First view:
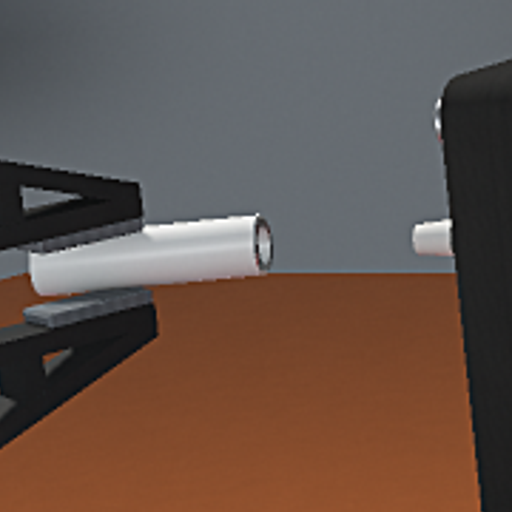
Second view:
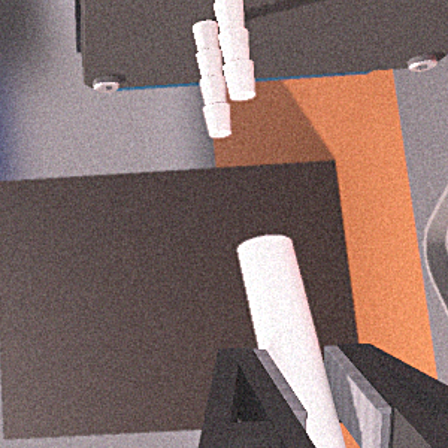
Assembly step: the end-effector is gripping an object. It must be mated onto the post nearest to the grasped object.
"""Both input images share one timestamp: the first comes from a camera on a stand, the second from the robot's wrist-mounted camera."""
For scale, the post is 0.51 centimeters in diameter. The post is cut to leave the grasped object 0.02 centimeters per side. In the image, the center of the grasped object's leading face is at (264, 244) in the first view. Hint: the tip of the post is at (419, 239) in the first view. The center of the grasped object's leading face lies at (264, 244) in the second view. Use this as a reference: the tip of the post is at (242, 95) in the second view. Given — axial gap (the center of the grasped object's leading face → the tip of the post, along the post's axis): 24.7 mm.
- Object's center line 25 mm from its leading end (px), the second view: (304, 413)
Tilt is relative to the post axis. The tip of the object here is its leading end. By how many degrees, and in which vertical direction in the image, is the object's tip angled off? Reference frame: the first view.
3° up
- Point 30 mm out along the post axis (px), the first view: (225, 247)
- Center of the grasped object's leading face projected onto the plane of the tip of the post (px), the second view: (241, 99)
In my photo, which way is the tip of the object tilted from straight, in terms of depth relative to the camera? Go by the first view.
Away from the camera
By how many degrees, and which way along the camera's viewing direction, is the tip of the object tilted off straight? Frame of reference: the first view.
12° away from the camera
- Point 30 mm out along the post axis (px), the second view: (271, 277)
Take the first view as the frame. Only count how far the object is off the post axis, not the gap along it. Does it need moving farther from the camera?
No.
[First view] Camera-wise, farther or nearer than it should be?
Farther
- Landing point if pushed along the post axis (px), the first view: (424, 238)
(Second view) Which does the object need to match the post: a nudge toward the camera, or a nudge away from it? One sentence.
It needs a nudge toward the camera.
